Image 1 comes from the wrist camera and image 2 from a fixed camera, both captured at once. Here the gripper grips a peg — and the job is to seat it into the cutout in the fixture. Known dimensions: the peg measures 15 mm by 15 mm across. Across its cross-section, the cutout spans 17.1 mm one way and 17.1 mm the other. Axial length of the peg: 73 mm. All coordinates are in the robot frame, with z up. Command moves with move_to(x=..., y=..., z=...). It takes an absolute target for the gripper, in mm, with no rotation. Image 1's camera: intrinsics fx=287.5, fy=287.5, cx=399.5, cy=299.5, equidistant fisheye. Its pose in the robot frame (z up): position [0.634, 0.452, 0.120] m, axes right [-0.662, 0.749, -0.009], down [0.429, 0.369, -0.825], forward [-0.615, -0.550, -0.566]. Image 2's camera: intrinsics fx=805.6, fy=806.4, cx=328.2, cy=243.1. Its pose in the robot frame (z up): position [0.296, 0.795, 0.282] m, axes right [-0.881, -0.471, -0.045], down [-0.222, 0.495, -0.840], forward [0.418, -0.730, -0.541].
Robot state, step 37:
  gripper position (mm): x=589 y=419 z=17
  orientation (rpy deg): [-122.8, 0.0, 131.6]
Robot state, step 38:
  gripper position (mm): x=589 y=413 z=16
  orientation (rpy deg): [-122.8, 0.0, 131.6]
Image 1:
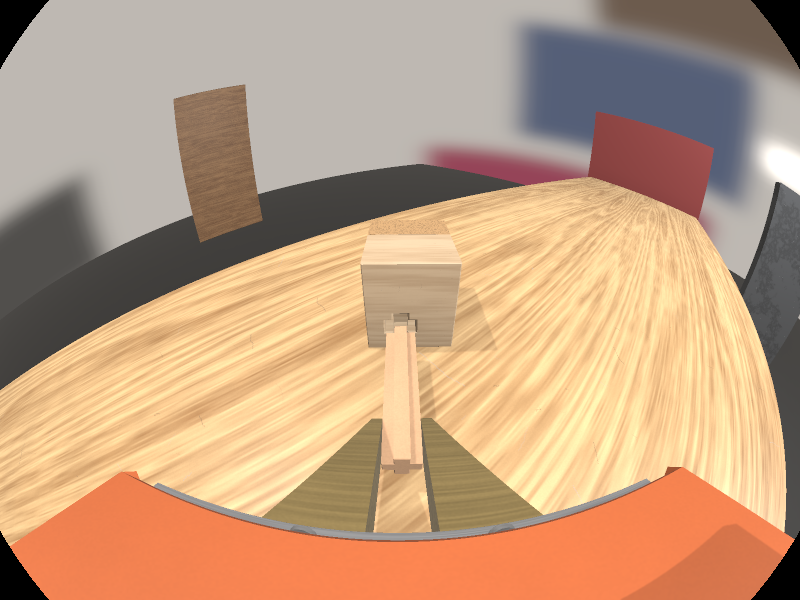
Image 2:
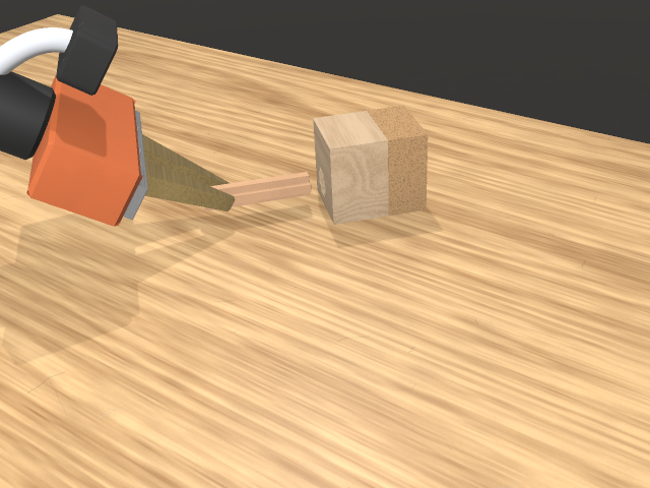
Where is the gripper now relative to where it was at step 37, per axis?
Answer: x=0 y=-6 z=-1
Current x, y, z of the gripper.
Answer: x=589 y=413 z=16
